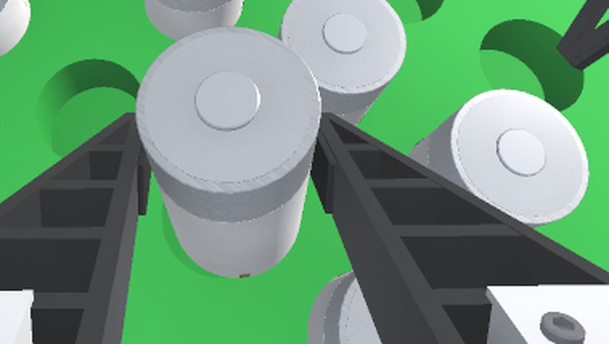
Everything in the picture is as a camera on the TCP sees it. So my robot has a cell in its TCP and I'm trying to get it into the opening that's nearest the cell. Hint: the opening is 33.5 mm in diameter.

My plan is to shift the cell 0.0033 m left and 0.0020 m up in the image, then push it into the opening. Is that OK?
Not yet. Tilt the cell's tail end 5 degrees right and 7 degrees down in the image, pivoting on its tip. Then make that move, and slide it straight in.

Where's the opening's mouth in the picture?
[220, 214]

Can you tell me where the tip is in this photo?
[236, 211]

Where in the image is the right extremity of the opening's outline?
[278, 214]

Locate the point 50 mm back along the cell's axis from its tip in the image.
[229, 128]

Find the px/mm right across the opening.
3.5

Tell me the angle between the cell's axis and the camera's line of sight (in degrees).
18 degrees

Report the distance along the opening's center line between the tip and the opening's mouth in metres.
Can't tell exactly from nearly end-on: about 0.0050 to 0.0240 m. A look from the side would settle it.

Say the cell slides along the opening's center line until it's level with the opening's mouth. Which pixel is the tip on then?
[232, 221]
